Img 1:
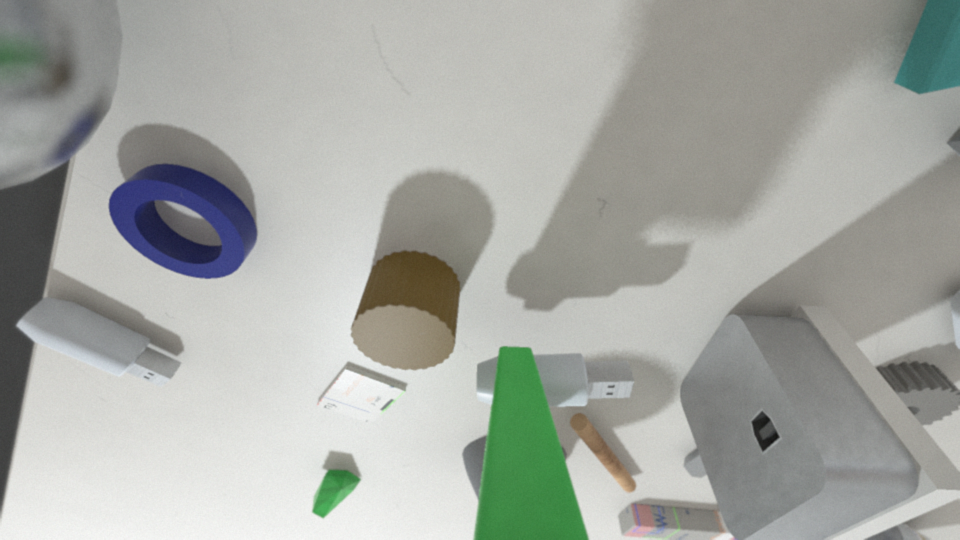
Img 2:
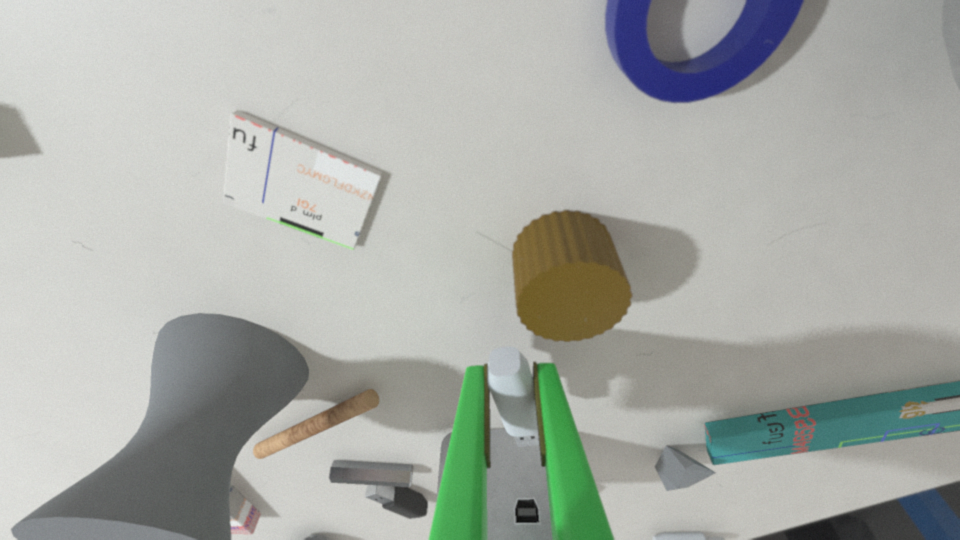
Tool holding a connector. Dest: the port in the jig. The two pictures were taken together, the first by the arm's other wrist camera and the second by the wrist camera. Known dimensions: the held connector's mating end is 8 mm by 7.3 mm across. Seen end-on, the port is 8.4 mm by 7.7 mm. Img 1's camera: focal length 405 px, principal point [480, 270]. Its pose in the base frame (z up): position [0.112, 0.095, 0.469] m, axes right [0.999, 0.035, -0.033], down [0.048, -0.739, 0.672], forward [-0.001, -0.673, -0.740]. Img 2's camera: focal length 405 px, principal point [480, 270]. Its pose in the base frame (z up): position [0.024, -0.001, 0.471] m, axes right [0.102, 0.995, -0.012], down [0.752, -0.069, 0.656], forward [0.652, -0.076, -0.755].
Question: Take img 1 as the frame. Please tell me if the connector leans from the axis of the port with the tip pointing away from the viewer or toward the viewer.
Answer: toward
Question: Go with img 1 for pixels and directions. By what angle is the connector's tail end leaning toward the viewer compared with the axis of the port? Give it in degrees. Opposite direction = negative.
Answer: -7
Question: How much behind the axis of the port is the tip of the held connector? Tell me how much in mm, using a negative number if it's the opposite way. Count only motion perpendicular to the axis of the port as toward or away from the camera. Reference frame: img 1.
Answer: +3.9
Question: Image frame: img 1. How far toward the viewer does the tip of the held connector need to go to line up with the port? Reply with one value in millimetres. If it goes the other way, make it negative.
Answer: +3.9
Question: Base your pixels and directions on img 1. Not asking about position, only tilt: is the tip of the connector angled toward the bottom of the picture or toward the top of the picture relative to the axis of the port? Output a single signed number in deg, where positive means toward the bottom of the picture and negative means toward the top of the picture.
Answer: -4
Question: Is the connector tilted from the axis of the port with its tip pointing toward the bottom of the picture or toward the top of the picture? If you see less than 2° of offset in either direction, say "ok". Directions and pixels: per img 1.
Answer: up
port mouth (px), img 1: [763, 430]
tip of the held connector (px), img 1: [629, 377]
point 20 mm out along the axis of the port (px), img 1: [685, 426]
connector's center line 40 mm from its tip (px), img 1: [483, 381]
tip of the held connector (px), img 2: [529, 435]
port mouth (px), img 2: [526, 510]
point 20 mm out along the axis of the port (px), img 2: [525, 488]
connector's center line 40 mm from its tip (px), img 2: [505, 364]
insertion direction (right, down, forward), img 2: [0.10, 0.75, 0.65]
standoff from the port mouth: 32.3 mm
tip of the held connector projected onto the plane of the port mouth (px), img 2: [531, 476]
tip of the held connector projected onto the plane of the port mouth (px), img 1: [747, 383]
